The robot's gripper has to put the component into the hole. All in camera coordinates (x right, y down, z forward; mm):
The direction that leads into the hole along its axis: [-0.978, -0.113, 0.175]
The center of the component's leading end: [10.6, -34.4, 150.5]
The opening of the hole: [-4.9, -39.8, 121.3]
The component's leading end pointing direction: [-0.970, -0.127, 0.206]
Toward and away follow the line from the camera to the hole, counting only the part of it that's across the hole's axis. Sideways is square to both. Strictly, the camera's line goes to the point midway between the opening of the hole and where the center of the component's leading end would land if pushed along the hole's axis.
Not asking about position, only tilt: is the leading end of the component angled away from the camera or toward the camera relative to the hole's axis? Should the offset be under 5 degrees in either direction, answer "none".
none

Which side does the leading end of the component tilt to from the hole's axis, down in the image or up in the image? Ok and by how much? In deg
0 degrees

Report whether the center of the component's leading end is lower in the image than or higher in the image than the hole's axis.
Lower

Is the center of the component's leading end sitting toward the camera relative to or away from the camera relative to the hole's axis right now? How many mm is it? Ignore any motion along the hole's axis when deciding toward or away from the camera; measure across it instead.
Away, 29.5 mm
